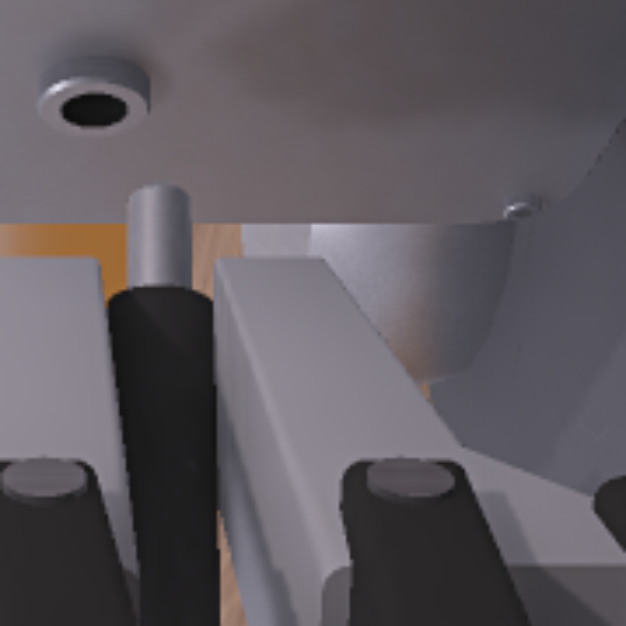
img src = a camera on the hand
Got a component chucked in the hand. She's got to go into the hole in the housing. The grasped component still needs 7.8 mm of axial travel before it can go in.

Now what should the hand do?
Tilt the component's tail end 2° right, pivoting on its leading end. Shift the component 5.6 mm left and 1.4 mm towards the camera. Then slide it straight in.
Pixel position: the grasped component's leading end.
[159, 192]
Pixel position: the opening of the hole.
[94, 110]
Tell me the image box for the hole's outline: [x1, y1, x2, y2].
[60, 92, 128, 127]
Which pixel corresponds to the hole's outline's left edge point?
[60, 111]
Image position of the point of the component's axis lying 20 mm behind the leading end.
[160, 409]
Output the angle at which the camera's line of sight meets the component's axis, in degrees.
62
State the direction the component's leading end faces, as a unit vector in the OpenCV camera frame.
[0.04, -0.86, 0.51]
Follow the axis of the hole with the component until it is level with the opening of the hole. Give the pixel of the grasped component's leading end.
[156, 115]
